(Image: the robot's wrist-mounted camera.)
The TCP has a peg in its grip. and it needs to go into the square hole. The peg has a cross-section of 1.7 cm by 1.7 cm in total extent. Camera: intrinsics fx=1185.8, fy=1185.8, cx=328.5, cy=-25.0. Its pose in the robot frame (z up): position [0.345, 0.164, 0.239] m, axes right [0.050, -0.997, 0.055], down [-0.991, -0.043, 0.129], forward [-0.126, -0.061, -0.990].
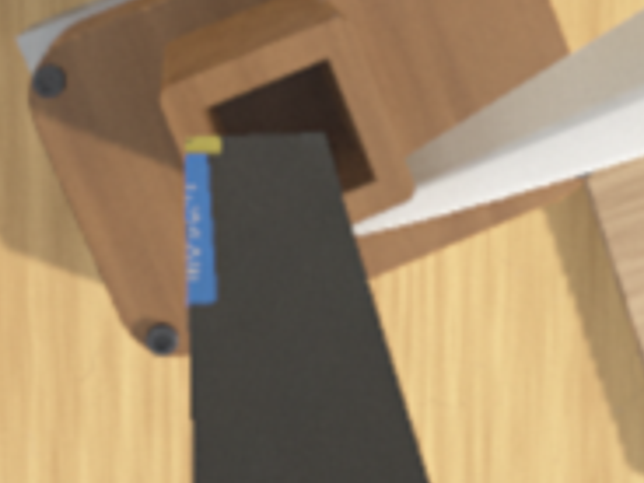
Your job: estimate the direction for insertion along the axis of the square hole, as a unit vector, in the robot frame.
[-0.03, 0.07, -1.00]

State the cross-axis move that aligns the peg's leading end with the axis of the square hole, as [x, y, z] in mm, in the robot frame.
[1.7, -6.1, -0.4]

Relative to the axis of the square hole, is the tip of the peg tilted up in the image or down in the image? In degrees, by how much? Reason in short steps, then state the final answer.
Tip at (254, 194)
50 mm back along its center line: (292, 456)
If it were straight, that would be at (289, 366)
The difference has a component of 94.6 px down in the image
At about 11.39 px/mm, that's 94.6 / 11.39 = 8.3 mm
Its back end leans asin(8.3 / 50) = 10° that way, so its tip points up in the image
=> Up, 10 degrees

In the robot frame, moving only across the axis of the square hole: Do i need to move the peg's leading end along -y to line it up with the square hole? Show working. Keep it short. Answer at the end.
Move right ≈ 6.2 mm, along [0.05, -1.00, -0.07]
Move down in the image ≈ -1.4 mm, along [-1.00, -0.05, 0.03]
y: 6.2 × -1.0 + -1.4 × -0.05 = -6.1 mm
=> Yes

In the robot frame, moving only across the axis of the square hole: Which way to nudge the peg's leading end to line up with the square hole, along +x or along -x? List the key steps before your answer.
Move right ≈ 6.2 mm, along [0.05, -1.00, -0.07]
Move down in the image ≈ -1.4 mm, along [-1.00, -0.05, 0.03]
x: 6.2 × 0.05 + -1.4 × -1.0 = 1.7 mm
=> +x

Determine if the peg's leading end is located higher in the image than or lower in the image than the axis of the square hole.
Lower

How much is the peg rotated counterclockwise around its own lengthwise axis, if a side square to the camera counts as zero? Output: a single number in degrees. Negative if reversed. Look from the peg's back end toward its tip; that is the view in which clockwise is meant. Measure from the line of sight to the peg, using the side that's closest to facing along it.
-8

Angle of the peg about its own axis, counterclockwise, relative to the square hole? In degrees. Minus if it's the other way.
-21

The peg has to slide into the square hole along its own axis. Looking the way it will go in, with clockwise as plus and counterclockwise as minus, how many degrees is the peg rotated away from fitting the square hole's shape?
+21°
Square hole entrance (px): (290, 145)
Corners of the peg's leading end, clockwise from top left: (194, 142), (313, 138), (311, 245), (195, 250)
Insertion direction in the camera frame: [-0.12, -0.10, 0.99]
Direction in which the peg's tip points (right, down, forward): [-0.12, -0.27, 0.96]
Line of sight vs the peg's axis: 26 degrees

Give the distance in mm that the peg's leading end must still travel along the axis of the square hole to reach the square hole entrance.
Unclear when looking along the axis: about 5 to 23 mm. A side view would help.
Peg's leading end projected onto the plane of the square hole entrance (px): (246, 157)
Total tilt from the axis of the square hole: 10 degrees
